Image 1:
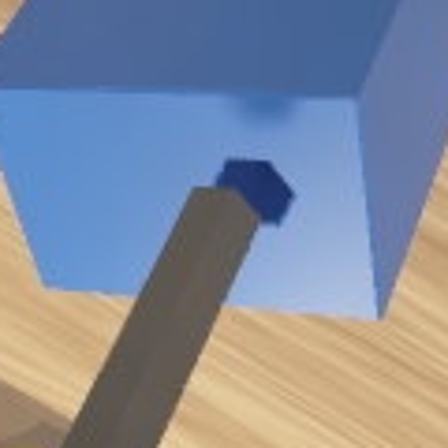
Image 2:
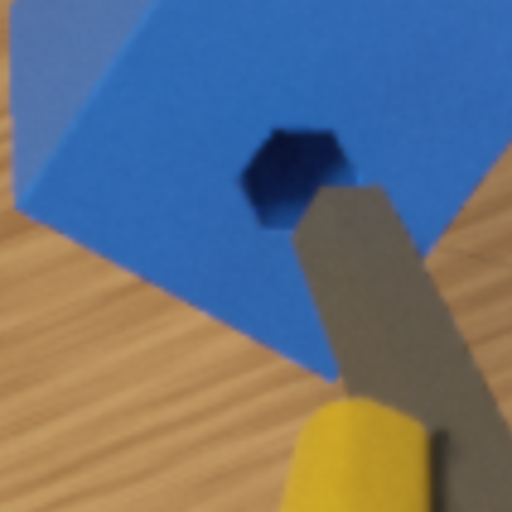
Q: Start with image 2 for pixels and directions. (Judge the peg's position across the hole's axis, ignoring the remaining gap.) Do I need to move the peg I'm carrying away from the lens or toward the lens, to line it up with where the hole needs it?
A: I need to move it toward the lens.

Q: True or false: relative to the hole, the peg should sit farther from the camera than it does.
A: False

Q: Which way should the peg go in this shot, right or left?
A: It should go left.

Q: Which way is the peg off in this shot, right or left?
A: It's off to the right.
